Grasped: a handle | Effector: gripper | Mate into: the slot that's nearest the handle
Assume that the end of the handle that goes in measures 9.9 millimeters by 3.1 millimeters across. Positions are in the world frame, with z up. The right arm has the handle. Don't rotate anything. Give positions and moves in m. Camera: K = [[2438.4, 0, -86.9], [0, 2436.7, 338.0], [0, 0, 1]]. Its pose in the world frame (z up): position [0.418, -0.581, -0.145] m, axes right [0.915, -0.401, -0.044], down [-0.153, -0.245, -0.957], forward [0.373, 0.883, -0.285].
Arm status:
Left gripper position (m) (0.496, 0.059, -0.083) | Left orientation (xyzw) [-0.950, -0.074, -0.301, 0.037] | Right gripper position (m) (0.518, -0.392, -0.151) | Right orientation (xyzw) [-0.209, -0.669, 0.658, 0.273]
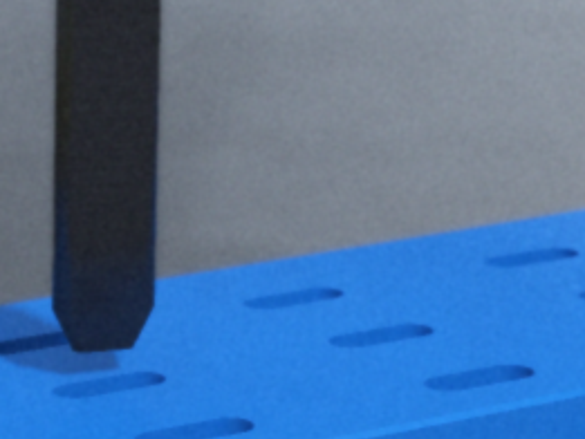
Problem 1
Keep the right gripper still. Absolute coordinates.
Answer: (0.518, -0.392, -0.151)
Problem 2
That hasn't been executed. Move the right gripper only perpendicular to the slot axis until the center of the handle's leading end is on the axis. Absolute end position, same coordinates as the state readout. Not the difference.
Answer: (0.517, -0.395, -0.151)
